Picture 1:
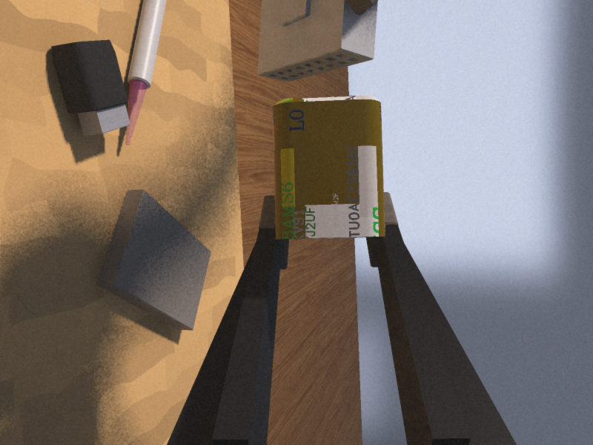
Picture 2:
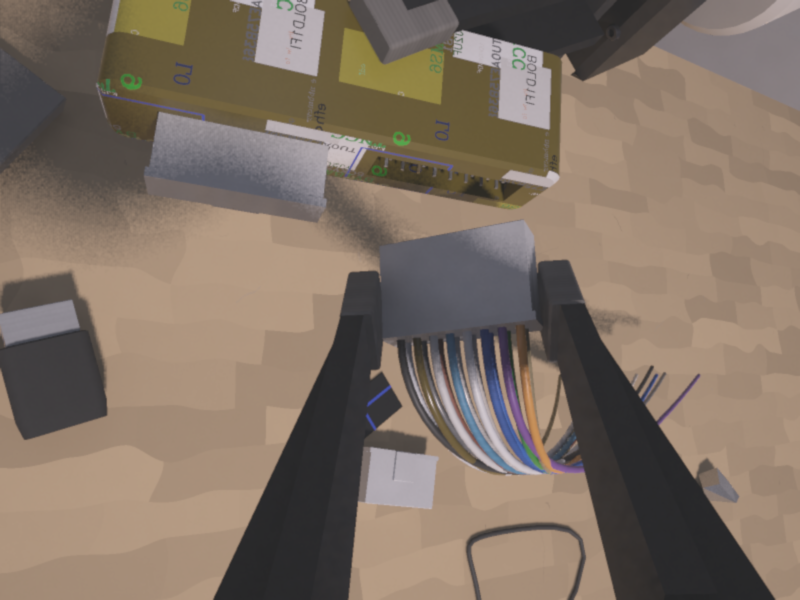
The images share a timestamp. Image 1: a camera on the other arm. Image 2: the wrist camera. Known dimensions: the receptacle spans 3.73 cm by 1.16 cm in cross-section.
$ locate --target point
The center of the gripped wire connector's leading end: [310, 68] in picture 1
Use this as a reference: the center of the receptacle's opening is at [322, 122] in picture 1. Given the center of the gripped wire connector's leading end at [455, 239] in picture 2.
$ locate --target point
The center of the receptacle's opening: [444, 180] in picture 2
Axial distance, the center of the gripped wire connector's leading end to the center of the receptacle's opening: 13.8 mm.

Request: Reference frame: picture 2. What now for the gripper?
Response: Tilt the gripped wire connector's back end 6° to the left and 3° away from the viewer, pivoting on its leading end. Turn it 40° clockwise, as seen from its back end. Shift the gripped wire connector 4 mm to the left and 4 mm toward the viewer. Then slide it straight in.
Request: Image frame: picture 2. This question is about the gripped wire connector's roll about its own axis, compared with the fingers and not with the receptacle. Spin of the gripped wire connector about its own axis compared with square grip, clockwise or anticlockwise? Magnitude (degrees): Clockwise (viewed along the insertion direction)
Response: anticlockwise, 18°
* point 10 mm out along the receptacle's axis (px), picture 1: [321, 87]
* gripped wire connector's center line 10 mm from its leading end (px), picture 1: [312, 30]
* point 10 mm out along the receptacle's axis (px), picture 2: [442, 218]
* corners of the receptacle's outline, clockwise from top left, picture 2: [377, 156], [523, 185], [503, 201], [366, 174]
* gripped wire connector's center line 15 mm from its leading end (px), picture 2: [459, 297]
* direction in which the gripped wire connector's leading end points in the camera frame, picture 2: [-0.03, -0.96, 0.28]
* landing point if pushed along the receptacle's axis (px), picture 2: [458, 187]
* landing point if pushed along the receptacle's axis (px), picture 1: [311, 118]
